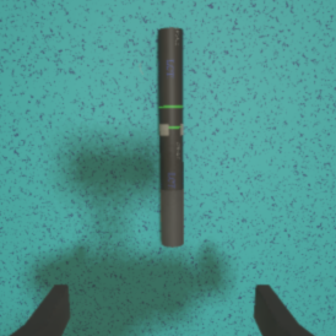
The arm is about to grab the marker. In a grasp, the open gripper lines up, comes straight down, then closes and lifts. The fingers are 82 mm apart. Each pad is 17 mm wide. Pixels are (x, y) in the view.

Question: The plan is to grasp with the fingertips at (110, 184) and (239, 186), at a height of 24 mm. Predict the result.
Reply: The fingers miss it, and close on air.
